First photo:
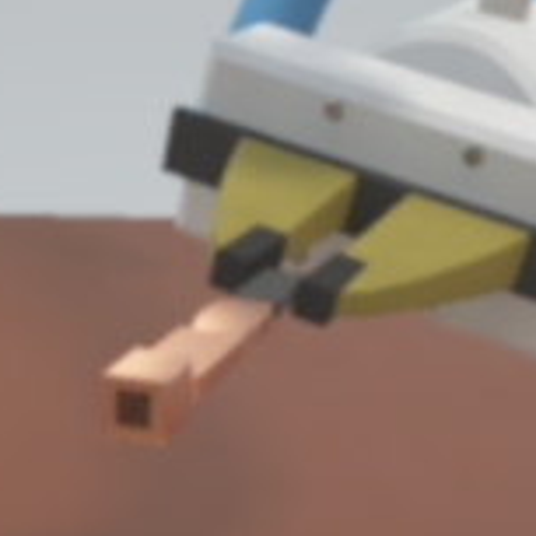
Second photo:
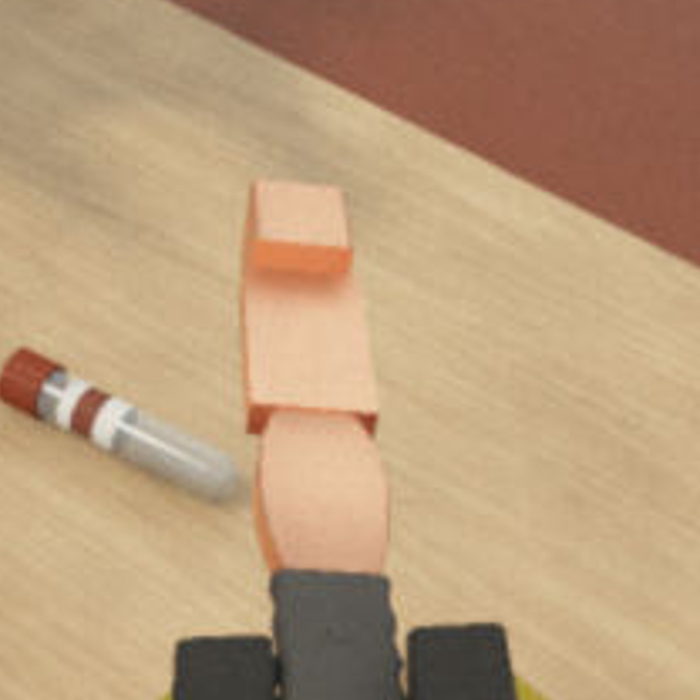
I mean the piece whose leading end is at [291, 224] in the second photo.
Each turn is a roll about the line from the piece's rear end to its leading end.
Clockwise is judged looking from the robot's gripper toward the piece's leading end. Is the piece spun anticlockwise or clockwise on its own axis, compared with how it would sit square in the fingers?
clockwise
